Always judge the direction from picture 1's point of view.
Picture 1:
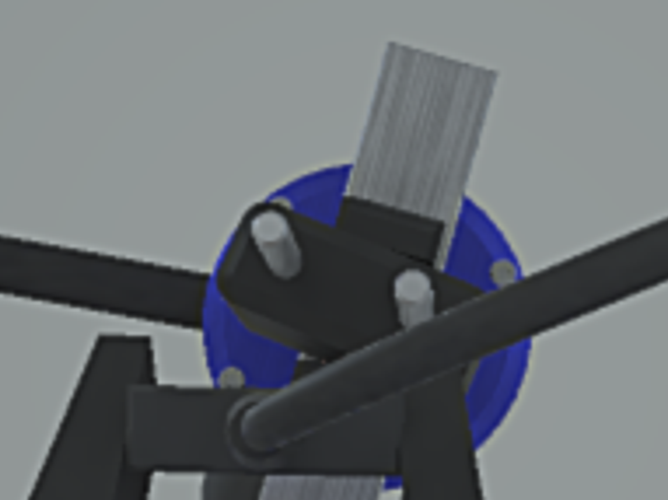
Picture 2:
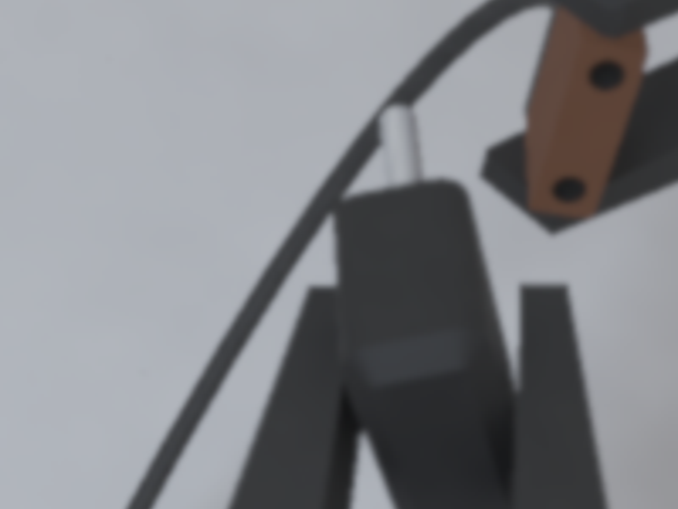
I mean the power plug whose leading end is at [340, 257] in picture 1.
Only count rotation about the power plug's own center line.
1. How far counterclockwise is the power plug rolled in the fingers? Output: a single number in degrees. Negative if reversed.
-7.2
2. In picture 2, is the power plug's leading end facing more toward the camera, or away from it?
Away
